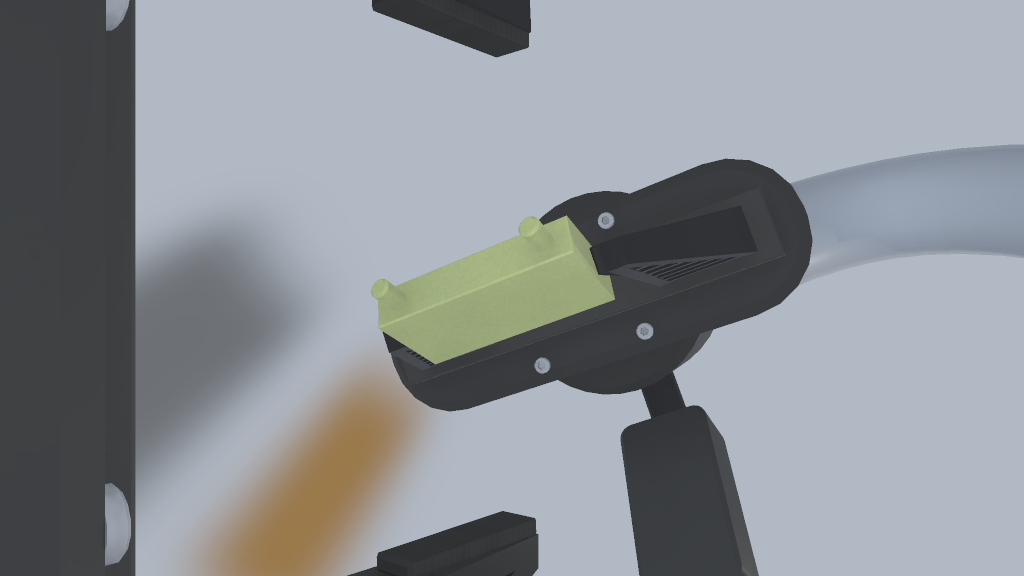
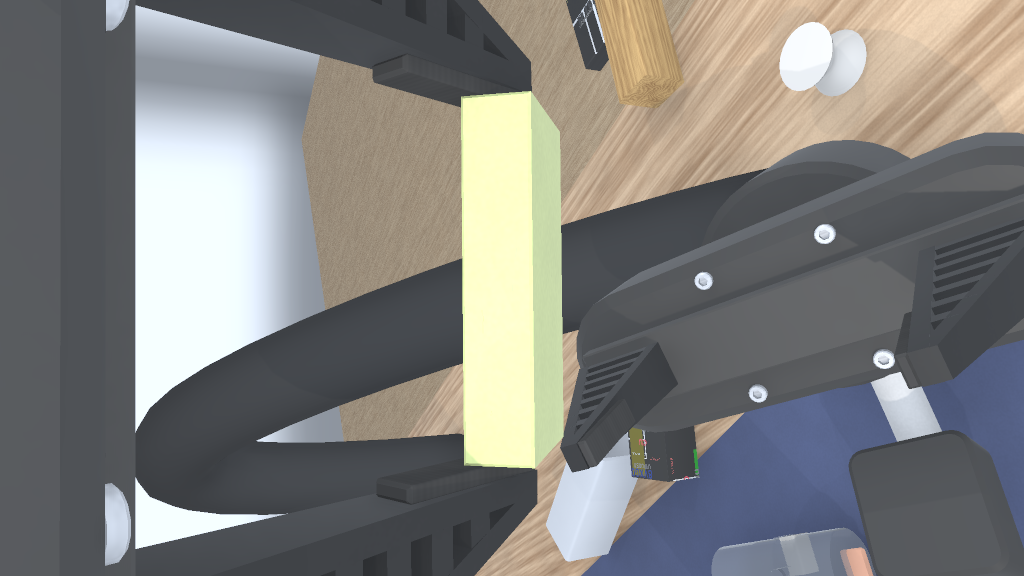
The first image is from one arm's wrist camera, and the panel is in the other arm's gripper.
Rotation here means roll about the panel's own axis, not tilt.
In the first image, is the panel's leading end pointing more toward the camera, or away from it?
toward
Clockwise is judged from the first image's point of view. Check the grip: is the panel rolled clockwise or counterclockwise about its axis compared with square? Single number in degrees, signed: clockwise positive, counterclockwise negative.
0
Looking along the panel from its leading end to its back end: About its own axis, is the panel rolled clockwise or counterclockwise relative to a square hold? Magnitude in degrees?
0 degrees
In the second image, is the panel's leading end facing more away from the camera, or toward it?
away
